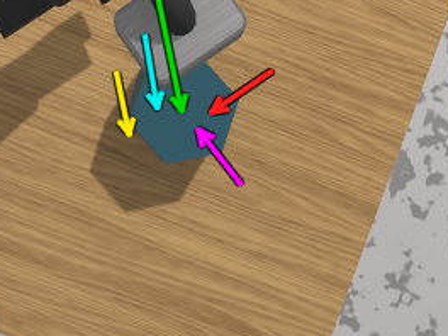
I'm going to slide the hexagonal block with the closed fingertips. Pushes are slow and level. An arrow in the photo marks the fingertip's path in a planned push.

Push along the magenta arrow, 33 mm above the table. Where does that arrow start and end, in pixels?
From (240, 183) to (198, 130)

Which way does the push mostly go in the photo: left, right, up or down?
up

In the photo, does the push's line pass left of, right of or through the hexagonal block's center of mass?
Through it

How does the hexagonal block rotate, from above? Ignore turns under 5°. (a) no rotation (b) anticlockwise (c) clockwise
a
